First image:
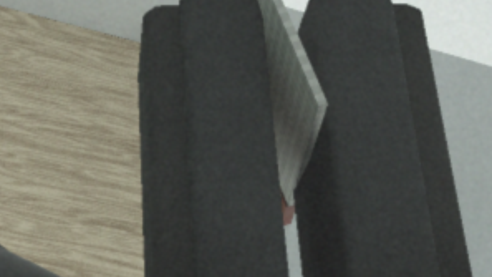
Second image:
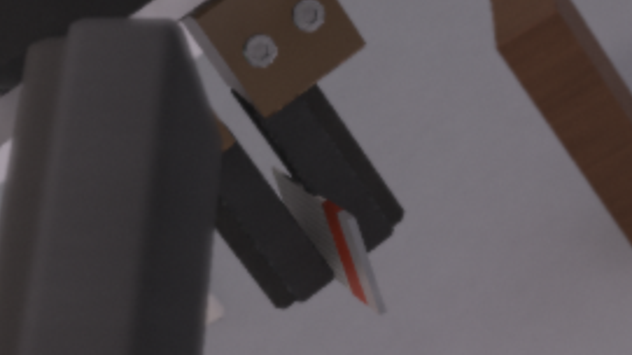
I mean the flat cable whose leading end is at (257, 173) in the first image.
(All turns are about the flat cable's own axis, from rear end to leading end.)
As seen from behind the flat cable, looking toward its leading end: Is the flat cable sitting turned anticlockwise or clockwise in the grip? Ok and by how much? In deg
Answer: anticlockwise, 15°
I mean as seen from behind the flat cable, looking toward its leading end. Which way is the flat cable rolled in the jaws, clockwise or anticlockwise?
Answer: anticlockwise
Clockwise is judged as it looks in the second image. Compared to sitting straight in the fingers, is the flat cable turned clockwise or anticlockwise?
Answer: clockwise
